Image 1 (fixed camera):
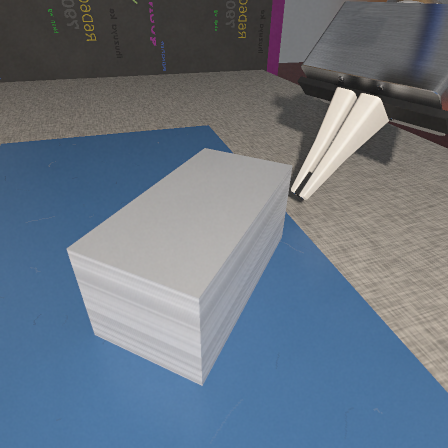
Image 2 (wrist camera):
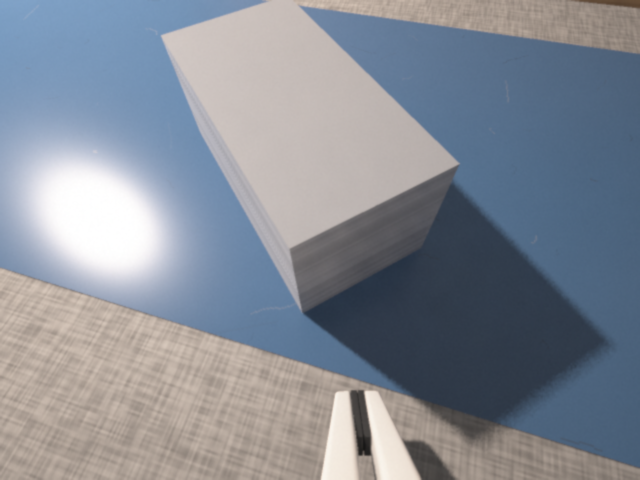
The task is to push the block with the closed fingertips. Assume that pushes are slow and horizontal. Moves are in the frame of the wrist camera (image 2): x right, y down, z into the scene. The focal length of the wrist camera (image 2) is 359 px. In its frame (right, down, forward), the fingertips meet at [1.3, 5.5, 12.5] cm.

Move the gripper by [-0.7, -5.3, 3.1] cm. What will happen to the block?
It slides along with almost no turn.

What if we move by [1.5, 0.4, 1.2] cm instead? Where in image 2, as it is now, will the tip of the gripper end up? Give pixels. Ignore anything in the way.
[393, 395]
